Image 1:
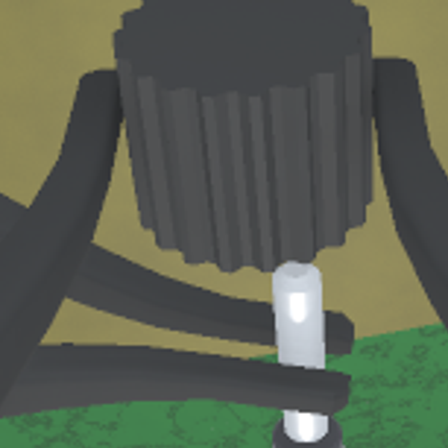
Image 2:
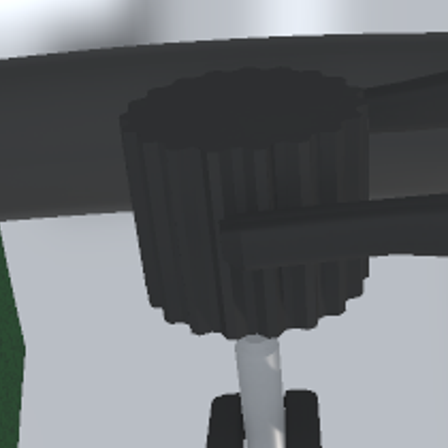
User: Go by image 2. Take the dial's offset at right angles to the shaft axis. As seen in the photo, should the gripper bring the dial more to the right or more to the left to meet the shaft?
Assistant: It should bring it more to the left.
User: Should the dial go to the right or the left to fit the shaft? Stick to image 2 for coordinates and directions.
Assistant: It should go to the left.
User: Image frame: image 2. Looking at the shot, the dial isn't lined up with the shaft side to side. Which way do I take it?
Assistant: Left
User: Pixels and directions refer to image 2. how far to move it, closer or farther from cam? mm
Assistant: farther, 4.4 mm
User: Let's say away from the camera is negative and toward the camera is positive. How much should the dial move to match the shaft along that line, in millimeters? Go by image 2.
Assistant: -4.4 mm
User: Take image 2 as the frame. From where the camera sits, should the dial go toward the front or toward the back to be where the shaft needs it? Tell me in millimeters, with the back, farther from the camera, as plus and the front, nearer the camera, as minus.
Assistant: +4.4 mm
